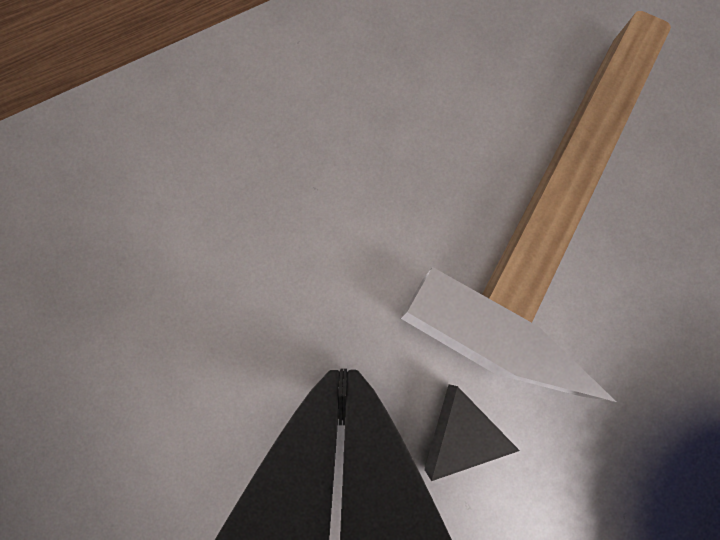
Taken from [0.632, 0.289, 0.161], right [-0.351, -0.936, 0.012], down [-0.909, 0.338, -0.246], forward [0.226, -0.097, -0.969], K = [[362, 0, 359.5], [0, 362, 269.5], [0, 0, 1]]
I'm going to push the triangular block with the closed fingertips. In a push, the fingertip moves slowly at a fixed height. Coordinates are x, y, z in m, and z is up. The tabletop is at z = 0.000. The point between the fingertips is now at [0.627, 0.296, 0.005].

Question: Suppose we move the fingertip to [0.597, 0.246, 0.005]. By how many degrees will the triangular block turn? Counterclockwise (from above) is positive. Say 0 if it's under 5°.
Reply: -62

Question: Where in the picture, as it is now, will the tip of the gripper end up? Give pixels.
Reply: [484, 407]
